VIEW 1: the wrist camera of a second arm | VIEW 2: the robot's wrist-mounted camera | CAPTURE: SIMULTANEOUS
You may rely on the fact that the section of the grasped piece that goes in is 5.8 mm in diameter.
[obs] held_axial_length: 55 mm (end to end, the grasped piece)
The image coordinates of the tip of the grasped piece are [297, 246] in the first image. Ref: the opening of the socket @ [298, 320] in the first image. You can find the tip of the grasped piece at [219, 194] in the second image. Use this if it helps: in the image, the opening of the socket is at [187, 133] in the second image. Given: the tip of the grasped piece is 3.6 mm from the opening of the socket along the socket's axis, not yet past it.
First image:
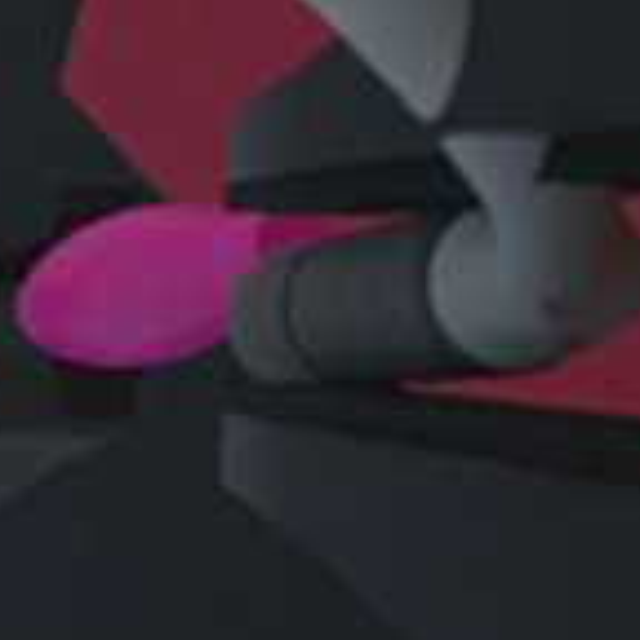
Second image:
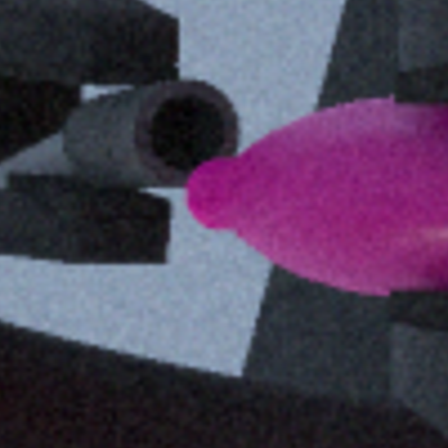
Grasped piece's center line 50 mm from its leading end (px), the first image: [62, 307]

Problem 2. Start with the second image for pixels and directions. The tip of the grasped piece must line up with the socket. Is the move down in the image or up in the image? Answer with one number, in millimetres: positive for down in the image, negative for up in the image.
-5.2

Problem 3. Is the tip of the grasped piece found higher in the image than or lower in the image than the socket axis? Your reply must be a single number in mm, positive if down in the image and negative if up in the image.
5.2
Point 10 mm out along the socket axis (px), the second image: [229, 129]
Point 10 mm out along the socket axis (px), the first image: [234, 330]

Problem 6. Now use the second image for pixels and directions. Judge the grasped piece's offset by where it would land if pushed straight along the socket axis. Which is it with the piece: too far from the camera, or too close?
Too far from the camera, 1.3 mm.

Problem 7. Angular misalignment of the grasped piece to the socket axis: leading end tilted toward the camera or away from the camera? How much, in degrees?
0 degrees
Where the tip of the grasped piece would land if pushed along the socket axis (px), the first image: [322, 239]
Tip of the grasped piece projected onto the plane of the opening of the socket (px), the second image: [204, 194]

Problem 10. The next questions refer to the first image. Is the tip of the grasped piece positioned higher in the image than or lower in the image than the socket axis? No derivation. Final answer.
Higher

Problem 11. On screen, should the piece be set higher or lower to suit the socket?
lower
